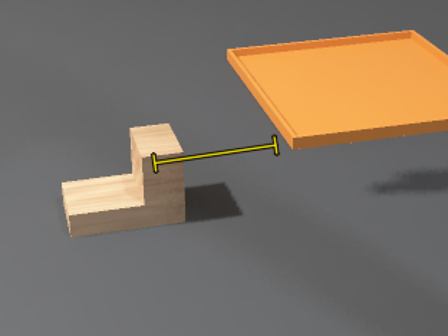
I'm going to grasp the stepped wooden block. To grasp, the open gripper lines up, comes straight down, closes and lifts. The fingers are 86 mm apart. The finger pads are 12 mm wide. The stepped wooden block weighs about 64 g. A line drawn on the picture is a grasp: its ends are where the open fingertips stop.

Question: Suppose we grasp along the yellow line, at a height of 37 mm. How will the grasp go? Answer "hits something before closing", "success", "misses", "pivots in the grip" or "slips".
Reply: hits something before closing
